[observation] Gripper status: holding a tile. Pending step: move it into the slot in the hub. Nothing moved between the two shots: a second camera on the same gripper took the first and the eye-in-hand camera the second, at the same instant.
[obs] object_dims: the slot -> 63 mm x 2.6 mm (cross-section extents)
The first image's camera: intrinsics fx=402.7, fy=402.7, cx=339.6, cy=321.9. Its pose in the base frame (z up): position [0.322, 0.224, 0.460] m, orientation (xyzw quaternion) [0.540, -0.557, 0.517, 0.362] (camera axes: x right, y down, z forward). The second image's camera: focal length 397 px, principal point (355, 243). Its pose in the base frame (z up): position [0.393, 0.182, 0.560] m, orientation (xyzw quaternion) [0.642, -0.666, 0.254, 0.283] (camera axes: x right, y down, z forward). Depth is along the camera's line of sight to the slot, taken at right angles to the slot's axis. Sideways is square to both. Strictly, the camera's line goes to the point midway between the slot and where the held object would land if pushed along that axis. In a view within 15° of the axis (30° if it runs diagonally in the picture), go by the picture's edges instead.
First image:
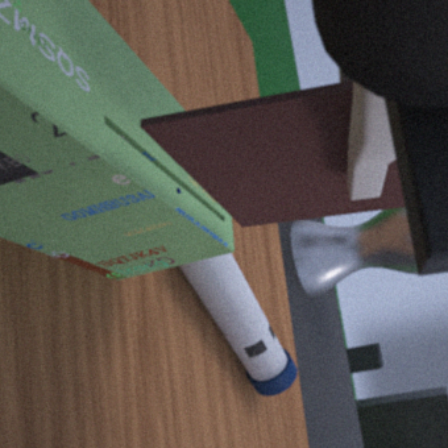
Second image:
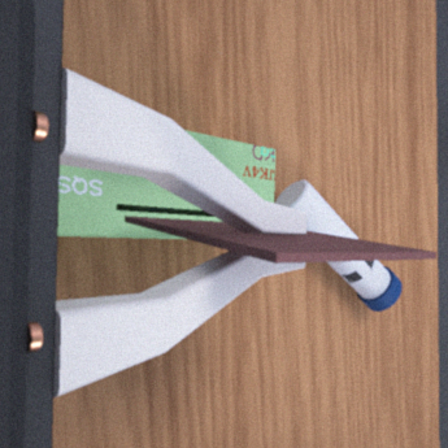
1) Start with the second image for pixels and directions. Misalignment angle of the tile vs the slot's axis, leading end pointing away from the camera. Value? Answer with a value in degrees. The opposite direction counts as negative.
-2.1
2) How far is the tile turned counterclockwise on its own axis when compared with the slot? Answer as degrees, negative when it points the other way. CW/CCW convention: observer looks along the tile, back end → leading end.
0.0
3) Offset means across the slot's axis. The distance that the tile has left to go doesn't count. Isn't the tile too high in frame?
No
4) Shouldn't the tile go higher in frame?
Yes
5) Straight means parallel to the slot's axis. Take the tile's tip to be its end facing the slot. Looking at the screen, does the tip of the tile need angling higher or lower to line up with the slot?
Lower
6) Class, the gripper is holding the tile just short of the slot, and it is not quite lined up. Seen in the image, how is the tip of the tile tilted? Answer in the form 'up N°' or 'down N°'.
up 6.2°
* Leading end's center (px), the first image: (202, 185)
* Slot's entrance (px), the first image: (177, 180)
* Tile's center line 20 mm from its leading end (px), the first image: (258, 177)
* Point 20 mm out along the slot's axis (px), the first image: (230, 164)
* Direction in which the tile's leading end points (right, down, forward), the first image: [-0.98, 0.08, 0.18]
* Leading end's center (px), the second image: (206, 223)
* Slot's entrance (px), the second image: (198, 213)
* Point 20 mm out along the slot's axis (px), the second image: (219, 211)
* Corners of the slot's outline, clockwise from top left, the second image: (116, 203), (261, 214), (261, 220), (116, 210)
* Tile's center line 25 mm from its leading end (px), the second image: (238, 229)
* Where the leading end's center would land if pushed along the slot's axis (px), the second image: (197, 223)
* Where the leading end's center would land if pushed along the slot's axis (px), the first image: (178, 192)
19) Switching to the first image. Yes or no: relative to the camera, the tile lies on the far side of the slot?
No
